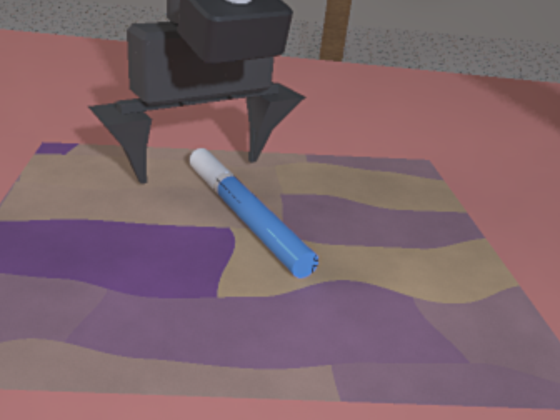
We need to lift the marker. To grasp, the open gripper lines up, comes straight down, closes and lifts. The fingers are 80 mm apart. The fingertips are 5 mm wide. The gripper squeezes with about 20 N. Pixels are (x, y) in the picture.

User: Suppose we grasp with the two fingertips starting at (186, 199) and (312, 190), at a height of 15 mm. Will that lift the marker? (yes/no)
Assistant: no
